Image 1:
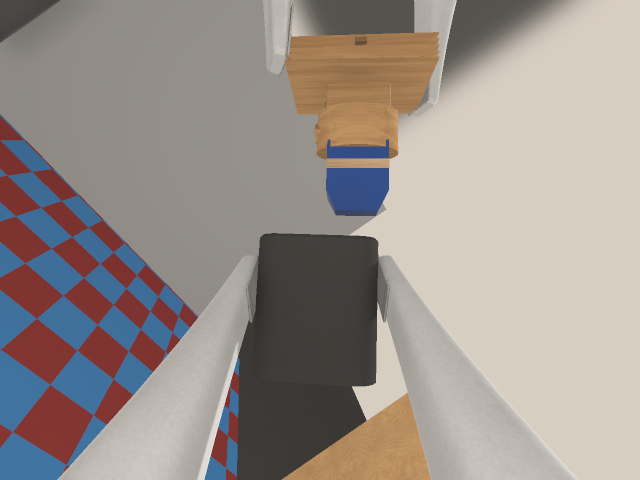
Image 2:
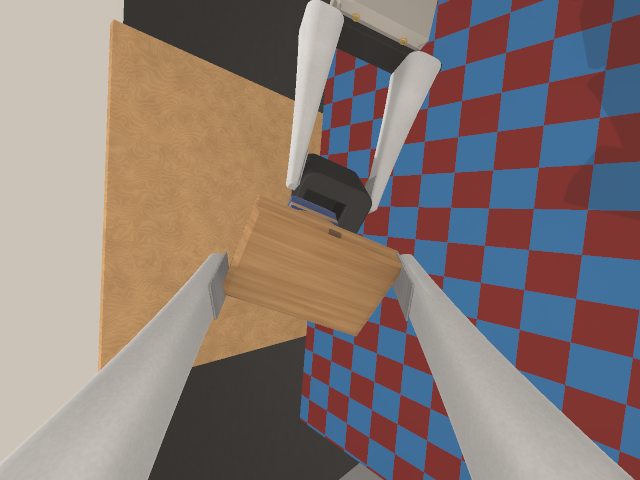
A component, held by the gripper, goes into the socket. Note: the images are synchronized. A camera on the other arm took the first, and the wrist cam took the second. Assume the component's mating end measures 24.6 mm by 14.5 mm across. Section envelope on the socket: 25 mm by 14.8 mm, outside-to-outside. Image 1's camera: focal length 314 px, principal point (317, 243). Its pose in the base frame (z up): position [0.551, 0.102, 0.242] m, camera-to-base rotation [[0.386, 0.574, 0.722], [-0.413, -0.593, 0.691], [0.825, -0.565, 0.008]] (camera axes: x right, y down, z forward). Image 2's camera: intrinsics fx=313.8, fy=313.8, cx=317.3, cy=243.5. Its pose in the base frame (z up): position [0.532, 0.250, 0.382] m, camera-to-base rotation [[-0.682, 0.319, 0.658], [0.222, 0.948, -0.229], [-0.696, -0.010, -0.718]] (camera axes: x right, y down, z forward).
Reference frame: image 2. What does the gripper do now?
Move the component 8.2 mm right and 4.9 mm to the far side. Then guide it straight in.
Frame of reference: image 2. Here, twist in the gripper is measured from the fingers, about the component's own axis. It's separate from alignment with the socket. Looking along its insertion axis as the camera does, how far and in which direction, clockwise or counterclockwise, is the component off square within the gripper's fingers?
It's 24° clockwise off square in the fingers.
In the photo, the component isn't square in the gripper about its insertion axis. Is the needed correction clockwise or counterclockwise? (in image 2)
Counterclockwise
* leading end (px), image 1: (356, 213)
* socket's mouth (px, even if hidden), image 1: (331, 241)
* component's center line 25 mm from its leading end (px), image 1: (357, 155)
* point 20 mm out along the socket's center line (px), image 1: (333, 194)
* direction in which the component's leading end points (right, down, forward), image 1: [-0.03, 0.99, -0.14]
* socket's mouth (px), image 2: (322, 208)
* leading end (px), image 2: (307, 210)
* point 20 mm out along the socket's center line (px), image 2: (324, 222)
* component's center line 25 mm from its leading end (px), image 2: (309, 230)
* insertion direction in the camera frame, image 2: [-0.05, -0.47, 0.88]
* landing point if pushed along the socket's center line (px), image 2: (307, 202)
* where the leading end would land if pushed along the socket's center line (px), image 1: (355, 242)
